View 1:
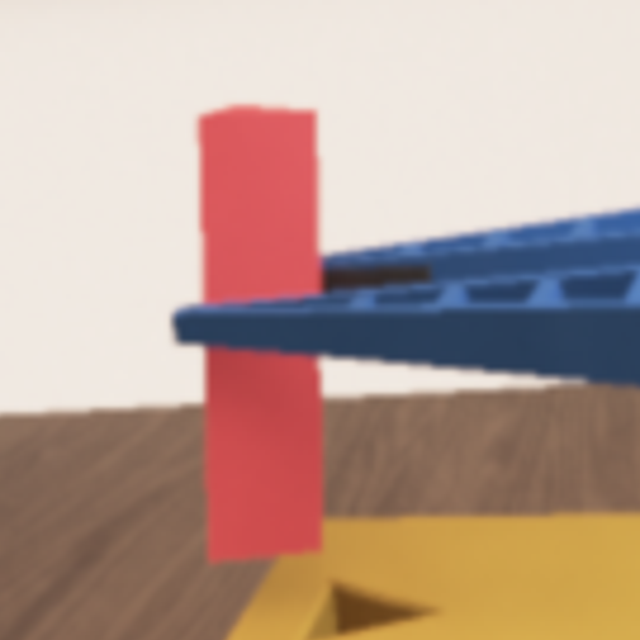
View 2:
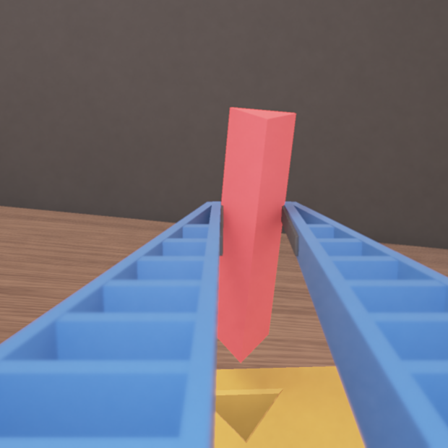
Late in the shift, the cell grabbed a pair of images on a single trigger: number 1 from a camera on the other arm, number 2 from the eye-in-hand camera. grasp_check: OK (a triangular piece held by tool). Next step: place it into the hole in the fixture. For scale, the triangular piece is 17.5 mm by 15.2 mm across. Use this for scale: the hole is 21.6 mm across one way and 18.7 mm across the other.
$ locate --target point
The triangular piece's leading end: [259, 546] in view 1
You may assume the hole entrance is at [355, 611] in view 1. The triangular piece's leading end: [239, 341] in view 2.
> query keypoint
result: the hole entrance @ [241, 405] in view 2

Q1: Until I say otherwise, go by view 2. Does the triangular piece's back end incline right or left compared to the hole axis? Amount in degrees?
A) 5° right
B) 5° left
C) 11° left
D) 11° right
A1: A

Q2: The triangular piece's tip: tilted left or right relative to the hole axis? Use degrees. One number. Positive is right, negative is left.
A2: -5

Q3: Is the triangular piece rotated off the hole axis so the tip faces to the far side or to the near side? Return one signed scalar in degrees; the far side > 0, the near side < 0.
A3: 4

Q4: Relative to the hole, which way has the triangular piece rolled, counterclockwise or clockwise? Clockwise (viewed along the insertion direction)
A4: Clockwise

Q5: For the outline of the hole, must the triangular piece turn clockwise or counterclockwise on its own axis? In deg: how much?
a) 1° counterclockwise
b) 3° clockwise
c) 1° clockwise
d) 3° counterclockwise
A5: d

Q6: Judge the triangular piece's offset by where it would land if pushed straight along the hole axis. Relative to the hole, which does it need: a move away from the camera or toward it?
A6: toward

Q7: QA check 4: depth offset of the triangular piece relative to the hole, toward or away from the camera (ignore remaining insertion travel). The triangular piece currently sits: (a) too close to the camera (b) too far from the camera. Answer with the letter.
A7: b

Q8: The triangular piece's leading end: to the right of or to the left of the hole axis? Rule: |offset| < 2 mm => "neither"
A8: neither
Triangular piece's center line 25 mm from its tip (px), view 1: [256, 387]
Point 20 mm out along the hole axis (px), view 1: [341, 489]
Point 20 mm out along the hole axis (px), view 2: [242, 335]
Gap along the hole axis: 10.8 mm
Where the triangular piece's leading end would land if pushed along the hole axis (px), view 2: [239, 375]
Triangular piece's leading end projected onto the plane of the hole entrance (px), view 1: [268, 610]
